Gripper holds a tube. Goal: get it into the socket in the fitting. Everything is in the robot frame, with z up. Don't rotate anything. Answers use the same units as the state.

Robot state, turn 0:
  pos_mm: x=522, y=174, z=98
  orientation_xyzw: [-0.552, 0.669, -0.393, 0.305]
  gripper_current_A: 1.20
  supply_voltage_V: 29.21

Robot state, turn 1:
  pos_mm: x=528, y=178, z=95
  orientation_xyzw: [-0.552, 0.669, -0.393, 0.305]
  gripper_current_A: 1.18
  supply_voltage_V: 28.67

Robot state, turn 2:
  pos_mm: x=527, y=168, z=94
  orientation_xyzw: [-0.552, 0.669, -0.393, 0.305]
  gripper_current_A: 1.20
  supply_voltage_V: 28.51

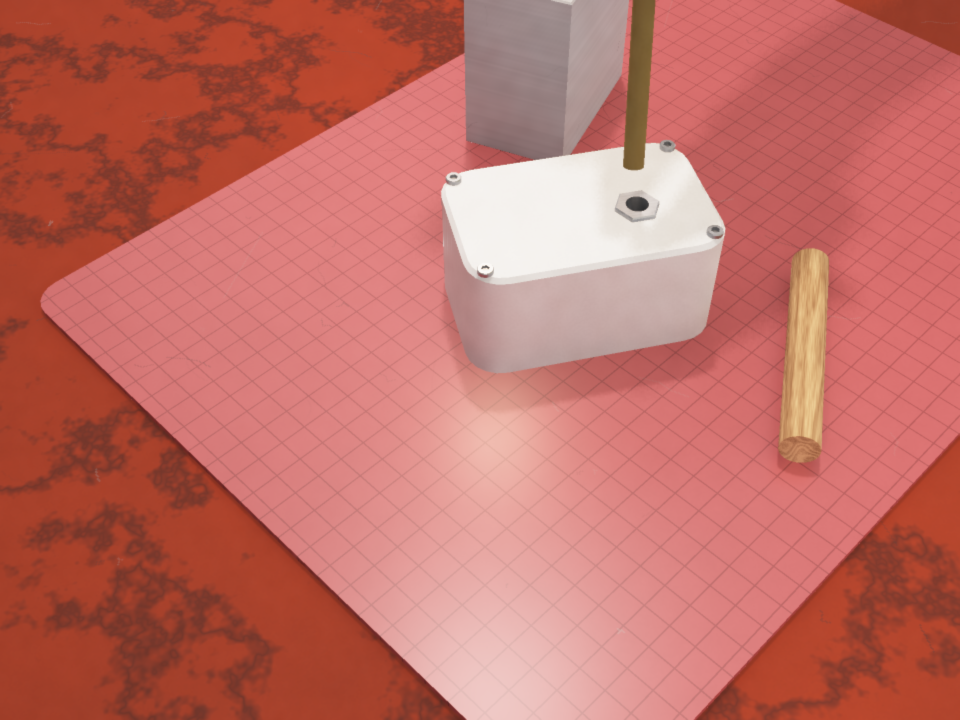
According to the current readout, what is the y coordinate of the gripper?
168 mm

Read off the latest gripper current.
1.20 A

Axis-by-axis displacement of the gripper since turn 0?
x=5, y=-6, z=-4

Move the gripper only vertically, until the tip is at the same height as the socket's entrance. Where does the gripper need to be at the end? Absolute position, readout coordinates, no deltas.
x=527, y=168, z=79
